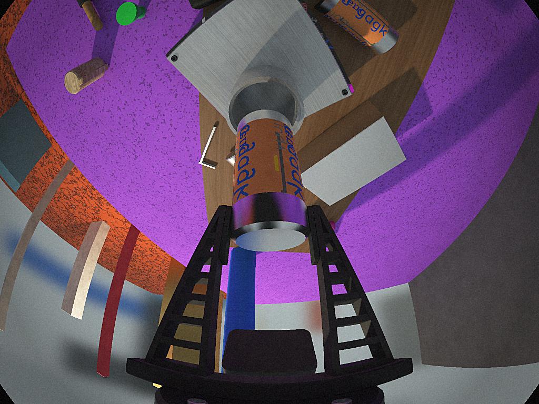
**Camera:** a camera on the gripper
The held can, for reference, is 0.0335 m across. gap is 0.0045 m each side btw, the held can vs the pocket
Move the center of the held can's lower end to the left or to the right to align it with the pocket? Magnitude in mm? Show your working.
Leading end at (264, 129), pocket at (264, 114)
Gap along the axis ≈ 9.9 mm
Pushed straight in, it lands at (264, 122)
Its miss has a component of 0.4 px to the right
Scale that way ≈ 1.55 px/mm
Offset = 0.4 / 1.55 = 0.3 mm
So: 0.3 mm left

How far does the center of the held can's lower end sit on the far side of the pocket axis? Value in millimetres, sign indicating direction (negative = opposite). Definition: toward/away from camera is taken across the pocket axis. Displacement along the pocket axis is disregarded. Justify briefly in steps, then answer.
Leading end at (264, 129), pocket at (264, 114)
Gap along the axis ≈ 9.9 mm
Pushed straight in, it lands at (264, 122)
Its miss has a component of 8.4 px further from the camera
Scale that way ≈ 1.34 px/mm
Offset = 8.4 / 1.34 = 6.3 mm
So: +6.3

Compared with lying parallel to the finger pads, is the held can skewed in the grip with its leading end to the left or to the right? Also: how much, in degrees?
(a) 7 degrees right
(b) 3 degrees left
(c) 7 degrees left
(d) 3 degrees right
b

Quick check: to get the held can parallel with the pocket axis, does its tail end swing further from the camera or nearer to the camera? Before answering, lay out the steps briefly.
If it were straight, the held can would be seen about 30° from end-on
It's seen about 40° from end-on
Its tail end leans 40 - 30 = 10° further from the camera, so its leading end points nearer to the camera
So: Nearer

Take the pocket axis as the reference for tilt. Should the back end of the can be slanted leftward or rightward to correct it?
It should be slanted leftward.
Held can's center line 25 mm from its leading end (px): (266, 159)
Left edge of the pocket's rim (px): (231, 113)
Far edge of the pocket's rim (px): (263, 141)
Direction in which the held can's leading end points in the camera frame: [-0.05, -0.87, 0.50]
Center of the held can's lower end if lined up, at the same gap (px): (264, 121)
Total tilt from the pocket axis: 10 degrees
